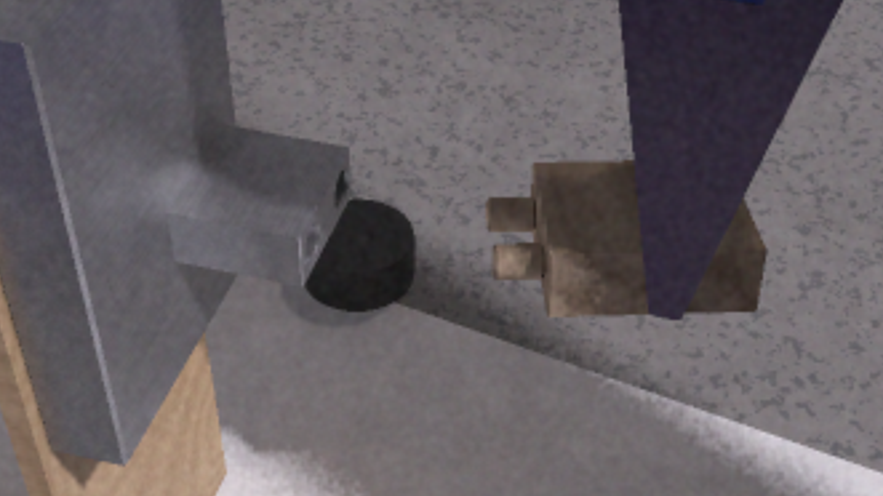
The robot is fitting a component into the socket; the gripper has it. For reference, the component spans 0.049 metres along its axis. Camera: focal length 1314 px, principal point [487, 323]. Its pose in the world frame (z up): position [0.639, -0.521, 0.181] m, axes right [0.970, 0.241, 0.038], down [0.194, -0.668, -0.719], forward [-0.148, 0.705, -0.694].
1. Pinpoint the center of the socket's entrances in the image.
[327, 215]

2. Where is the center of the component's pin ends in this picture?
[489, 238]

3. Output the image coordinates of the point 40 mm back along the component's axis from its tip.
[694, 233]

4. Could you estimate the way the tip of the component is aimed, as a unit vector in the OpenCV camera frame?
[-1.00, 0.03, -0.06]

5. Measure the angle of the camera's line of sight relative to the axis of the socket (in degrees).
74°

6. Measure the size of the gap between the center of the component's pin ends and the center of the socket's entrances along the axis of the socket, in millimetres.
32 mm

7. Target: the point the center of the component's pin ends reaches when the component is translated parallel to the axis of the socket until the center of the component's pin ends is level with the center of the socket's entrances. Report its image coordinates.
[332, 208]

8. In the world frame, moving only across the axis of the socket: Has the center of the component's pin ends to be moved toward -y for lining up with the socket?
Yes

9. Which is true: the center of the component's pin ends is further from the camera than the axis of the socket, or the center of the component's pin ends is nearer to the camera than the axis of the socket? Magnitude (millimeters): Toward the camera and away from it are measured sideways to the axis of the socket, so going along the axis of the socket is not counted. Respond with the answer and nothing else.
Further, 2 mm

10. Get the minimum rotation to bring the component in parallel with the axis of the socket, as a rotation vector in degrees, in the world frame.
[0, 1, -18]

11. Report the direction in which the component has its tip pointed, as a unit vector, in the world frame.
[-0.95, -0.30, -0.01]

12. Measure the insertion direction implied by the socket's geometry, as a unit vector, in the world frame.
[-1.00, 0.00, 0.00]

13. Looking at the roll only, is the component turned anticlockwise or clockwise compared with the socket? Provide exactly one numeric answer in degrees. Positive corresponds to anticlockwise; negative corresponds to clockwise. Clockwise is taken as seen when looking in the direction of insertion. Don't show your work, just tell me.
-8

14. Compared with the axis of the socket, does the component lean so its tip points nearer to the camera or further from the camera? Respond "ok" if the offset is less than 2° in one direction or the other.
Nearer

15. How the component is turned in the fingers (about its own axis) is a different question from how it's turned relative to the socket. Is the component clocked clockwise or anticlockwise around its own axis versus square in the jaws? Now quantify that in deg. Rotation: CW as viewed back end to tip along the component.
Clockwise, 8°

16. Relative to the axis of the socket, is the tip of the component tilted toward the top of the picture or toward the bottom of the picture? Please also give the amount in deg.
Down, 12°

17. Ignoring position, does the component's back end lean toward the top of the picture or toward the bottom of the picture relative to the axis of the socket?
Up

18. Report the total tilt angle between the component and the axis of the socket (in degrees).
18°

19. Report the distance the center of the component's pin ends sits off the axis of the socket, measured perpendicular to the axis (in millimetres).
3 mm
